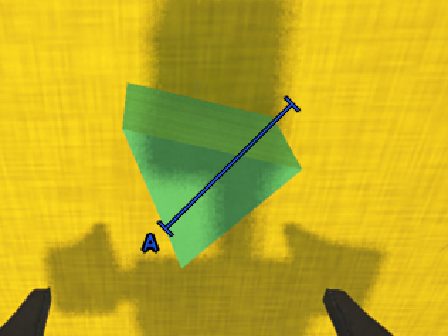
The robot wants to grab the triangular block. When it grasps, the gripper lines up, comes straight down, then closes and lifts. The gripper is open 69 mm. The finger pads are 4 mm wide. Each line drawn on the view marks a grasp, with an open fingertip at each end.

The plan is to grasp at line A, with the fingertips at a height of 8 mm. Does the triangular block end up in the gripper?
Yes.
